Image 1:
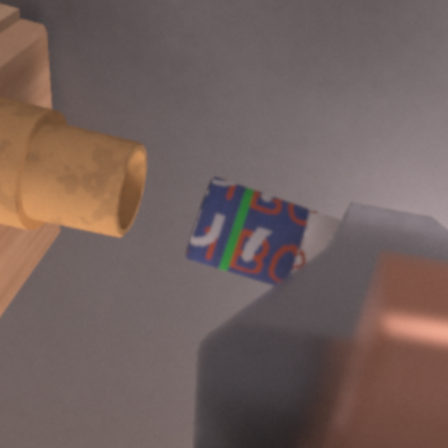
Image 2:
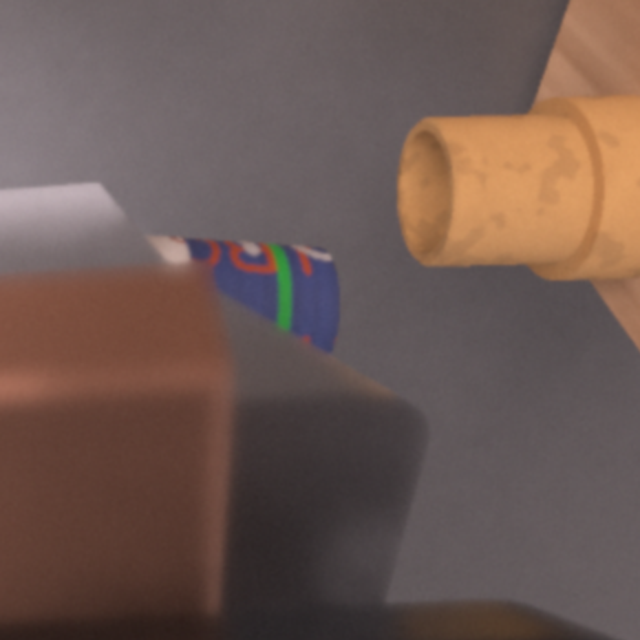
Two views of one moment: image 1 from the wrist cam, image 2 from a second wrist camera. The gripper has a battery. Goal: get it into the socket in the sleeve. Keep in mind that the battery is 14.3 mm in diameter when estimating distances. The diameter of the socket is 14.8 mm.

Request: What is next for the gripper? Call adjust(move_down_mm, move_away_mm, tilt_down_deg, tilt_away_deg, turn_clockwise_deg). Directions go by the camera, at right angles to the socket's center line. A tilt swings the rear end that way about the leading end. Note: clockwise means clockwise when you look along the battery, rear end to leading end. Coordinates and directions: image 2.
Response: adjust(-13.4, 4.8, 5, 5, 0)
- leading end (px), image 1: (199, 216)
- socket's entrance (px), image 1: (132, 190)
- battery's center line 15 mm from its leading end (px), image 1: (286, 245)
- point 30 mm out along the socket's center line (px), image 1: (293, 226)
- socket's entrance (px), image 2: (423, 192)
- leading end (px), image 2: (317, 309)
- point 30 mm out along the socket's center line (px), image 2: (172, 198)
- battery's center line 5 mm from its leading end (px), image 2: (275, 306)
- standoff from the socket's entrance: 14.3 mm
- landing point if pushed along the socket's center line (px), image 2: (443, 306)
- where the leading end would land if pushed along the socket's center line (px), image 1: (107, 196)
